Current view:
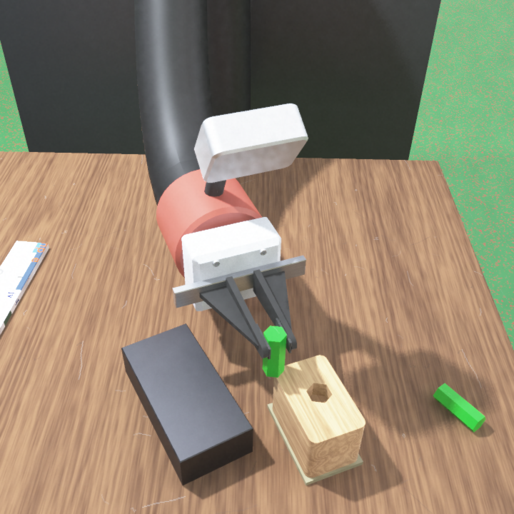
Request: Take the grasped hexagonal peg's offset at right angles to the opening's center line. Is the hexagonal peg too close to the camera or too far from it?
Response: Too far

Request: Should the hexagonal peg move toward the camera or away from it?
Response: toward

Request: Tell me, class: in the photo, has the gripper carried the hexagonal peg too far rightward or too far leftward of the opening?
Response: It has carried it too far leftward.
